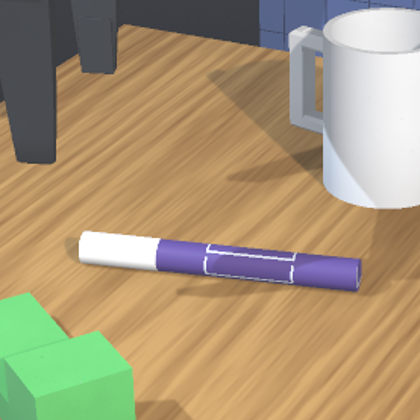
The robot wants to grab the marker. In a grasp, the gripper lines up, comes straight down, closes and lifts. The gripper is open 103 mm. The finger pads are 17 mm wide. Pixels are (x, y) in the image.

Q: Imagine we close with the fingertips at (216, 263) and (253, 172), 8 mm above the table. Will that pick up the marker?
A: No.
